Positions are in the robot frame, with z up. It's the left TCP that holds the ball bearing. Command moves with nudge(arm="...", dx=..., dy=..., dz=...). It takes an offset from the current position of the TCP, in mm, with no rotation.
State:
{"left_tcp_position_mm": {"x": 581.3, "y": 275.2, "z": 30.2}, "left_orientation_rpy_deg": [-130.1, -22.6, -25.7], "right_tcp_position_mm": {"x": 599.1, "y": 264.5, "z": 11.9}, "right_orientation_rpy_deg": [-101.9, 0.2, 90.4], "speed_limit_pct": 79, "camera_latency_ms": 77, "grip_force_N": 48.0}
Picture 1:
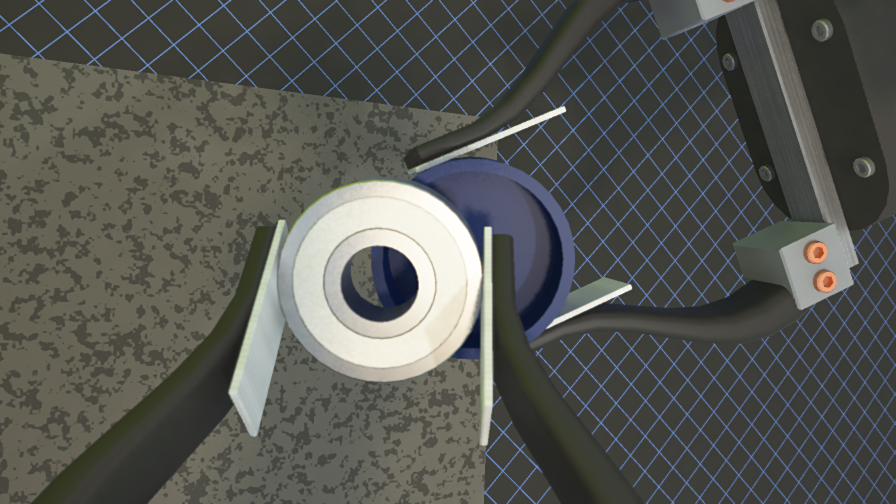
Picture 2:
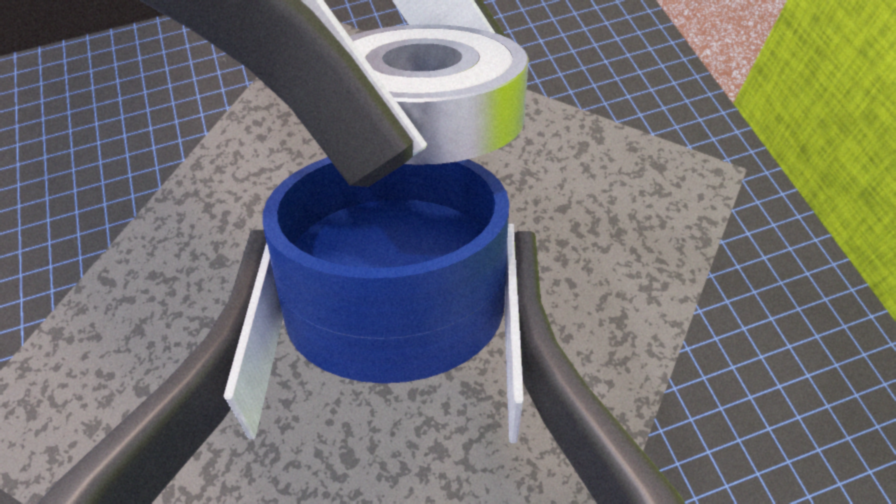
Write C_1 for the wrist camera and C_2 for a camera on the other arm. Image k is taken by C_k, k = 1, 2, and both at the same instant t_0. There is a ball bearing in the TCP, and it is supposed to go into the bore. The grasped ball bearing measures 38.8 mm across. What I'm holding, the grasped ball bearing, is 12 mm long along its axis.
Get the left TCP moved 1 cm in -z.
nudge(arm="left", dx=0.0, dy=0.0, dz=-10.0)
